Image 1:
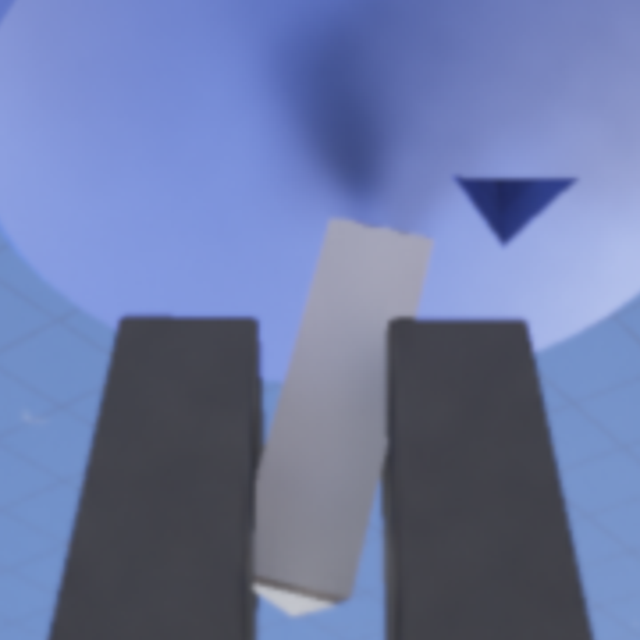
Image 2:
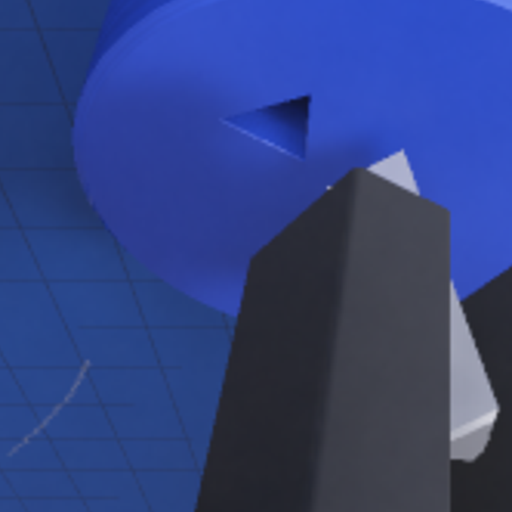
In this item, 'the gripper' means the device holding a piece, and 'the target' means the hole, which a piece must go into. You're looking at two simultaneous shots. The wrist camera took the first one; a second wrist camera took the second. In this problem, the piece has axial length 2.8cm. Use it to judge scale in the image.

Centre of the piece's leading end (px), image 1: (382, 238)
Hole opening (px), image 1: (511, 202)
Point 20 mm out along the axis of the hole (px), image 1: (539, 430)
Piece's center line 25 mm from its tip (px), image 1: (300, 561)
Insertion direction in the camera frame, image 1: [0.01, -0.73, 0.68]
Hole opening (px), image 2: (278, 126)
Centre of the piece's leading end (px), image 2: (373, 178)
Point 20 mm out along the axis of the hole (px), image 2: (252, 314)
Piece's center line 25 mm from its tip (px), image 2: (453, 416)
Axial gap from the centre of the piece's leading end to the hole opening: 2.3 mm
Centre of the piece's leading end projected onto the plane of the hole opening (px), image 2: (374, 159)
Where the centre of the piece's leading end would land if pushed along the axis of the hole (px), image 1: (381, 216)

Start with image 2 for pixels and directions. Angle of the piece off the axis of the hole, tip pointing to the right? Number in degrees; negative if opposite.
-17

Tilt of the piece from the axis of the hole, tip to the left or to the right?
Left

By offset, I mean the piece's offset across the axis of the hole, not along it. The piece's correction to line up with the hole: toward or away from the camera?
Toward

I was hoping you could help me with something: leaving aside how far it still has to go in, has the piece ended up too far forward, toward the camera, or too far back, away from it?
back
